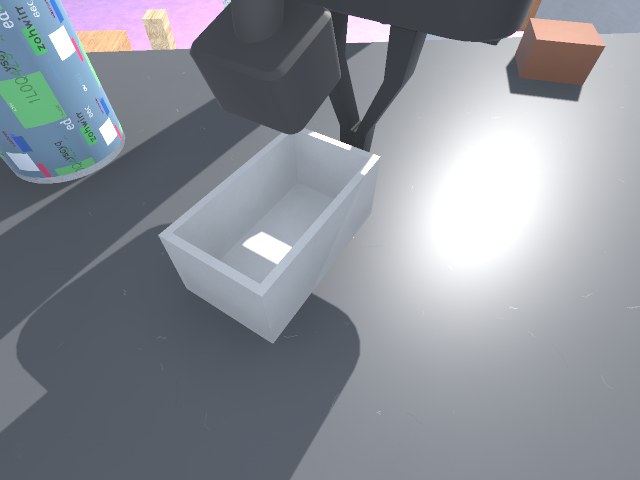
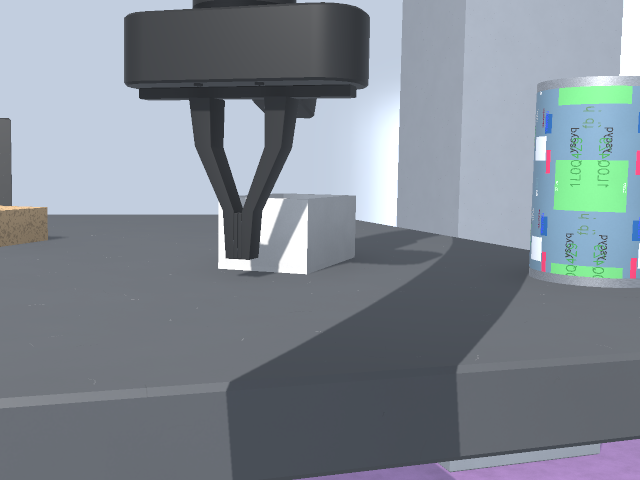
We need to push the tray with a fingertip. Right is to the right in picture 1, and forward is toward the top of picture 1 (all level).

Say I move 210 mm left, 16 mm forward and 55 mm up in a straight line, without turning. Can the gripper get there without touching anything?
No
